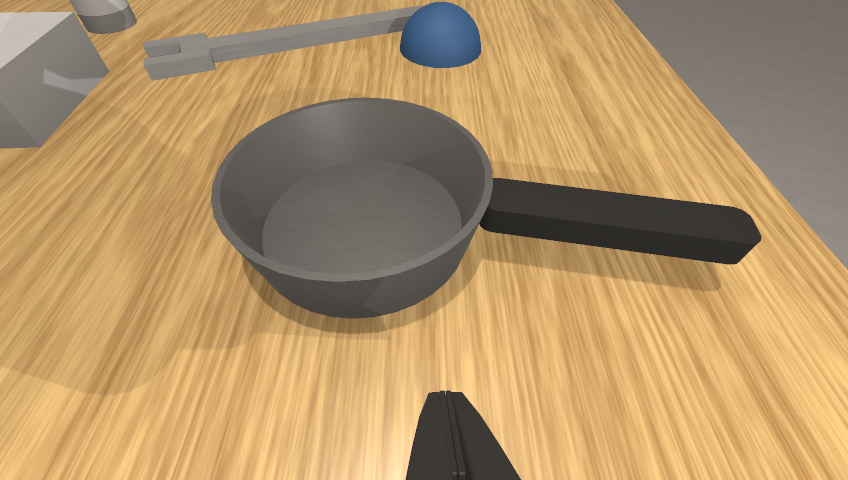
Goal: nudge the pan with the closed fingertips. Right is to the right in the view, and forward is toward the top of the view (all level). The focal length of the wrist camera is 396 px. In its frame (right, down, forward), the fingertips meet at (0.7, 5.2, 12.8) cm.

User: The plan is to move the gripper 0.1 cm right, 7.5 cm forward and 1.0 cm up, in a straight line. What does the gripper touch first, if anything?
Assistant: The pan
